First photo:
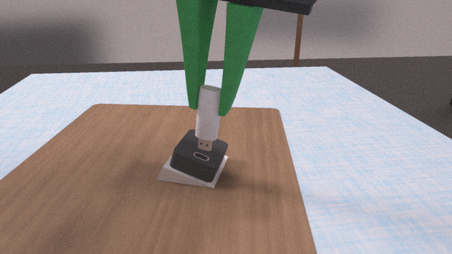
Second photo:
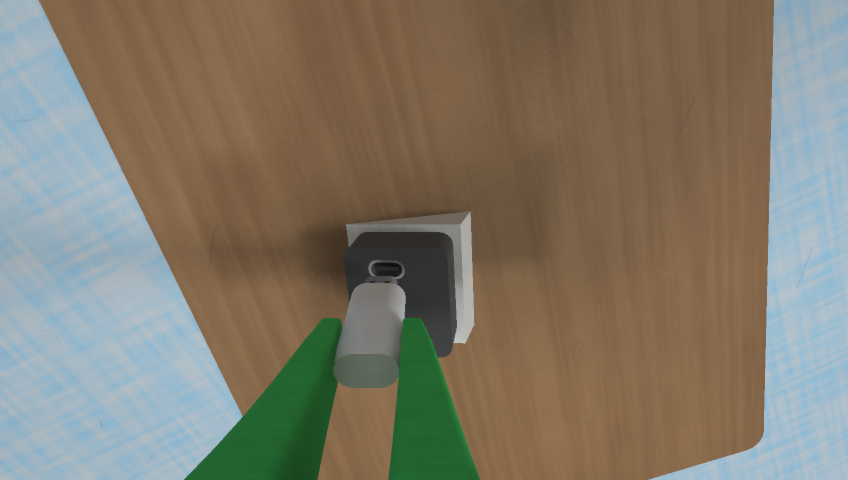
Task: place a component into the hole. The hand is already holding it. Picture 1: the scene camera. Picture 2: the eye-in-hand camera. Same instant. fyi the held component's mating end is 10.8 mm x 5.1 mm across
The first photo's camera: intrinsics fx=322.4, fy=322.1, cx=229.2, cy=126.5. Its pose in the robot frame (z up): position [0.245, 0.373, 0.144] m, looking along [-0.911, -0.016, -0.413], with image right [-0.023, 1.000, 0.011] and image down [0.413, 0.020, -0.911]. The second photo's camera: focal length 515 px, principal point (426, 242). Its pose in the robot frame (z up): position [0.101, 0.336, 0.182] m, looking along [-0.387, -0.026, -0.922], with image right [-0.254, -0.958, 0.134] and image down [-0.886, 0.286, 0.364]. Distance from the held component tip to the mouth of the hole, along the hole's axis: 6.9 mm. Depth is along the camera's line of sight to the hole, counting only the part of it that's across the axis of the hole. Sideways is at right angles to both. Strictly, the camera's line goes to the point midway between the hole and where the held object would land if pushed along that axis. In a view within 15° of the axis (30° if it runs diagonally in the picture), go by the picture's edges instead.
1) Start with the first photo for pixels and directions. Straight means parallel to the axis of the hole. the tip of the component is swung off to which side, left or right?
right

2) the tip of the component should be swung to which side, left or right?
left

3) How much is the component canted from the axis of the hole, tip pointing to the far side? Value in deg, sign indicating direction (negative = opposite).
-1

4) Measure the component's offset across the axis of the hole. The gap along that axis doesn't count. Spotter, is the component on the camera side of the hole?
No

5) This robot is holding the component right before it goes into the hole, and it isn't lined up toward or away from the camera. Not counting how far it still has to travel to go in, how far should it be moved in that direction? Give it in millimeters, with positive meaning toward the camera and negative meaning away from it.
+1 mm

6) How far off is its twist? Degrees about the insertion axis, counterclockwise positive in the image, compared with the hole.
-4

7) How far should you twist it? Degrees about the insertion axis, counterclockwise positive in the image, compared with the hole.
+4
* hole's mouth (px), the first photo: (201, 156)
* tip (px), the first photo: (204, 148)
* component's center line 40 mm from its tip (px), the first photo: (210, 100)
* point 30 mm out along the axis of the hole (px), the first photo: (212, 124)
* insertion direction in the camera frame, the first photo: [-0.31, 0.84, 0.45]
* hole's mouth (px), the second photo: (386, 269)
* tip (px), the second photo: (381, 282)
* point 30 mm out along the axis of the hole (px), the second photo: (361, 313)
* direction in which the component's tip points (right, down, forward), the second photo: [-0.01, -0.37, 0.93]
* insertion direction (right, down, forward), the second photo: [0.17, -0.38, 0.91]
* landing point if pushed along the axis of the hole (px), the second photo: (386, 273)
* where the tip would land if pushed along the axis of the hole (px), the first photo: (202, 155)

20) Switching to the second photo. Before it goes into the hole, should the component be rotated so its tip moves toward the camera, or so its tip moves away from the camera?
It should be rotated so its tip moves toward the camera.

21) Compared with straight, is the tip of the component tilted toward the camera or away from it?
The tip is tilted 6° away from the camera.
